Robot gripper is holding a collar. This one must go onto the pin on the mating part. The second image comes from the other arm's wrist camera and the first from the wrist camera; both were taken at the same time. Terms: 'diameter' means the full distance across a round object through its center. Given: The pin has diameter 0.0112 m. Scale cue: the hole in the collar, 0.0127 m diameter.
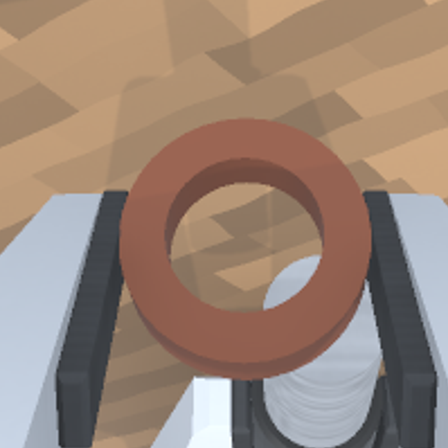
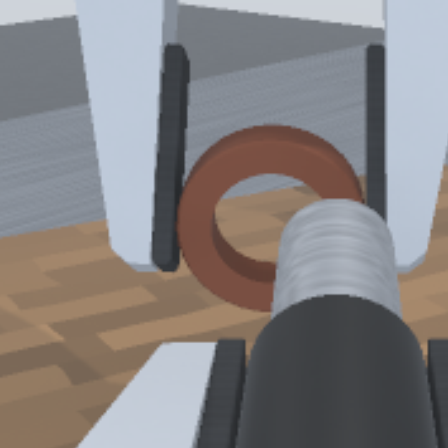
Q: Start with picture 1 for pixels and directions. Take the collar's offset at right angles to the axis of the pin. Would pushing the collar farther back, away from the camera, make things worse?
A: Yes
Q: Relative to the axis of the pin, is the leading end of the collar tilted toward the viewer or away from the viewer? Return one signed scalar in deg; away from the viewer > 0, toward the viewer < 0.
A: +2
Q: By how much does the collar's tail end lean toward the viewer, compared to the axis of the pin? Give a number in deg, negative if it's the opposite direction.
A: +2
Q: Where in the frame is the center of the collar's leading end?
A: [246, 254]
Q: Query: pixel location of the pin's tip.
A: [325, 316]
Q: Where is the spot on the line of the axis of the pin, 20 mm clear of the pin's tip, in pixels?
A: [336, 220]
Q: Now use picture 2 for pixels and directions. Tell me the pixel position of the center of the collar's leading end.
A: [271, 229]
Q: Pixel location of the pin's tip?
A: [336, 251]
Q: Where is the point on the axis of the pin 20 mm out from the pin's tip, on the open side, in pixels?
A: [336, 178]
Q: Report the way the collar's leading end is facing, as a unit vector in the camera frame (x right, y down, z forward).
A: [0.02, 0.31, -0.95]
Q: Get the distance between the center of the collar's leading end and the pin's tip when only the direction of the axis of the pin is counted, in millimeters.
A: 9.5
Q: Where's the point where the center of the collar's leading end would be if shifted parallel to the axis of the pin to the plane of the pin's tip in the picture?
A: [266, 268]
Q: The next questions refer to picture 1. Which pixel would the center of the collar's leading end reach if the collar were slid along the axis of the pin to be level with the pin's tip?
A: [248, 296]
